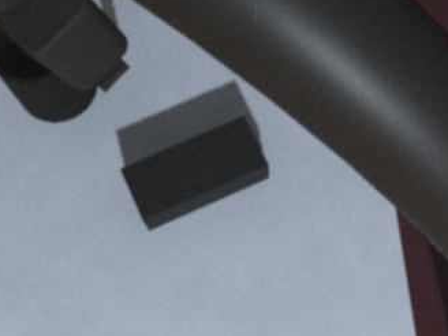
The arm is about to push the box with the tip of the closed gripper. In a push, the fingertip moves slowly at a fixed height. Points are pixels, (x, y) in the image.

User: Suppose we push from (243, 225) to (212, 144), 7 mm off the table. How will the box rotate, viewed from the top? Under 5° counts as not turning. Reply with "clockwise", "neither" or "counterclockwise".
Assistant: counterclockwise

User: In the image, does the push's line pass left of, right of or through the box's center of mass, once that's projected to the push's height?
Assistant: Right of it

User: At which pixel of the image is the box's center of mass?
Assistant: (196, 173)

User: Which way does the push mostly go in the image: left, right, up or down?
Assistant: up
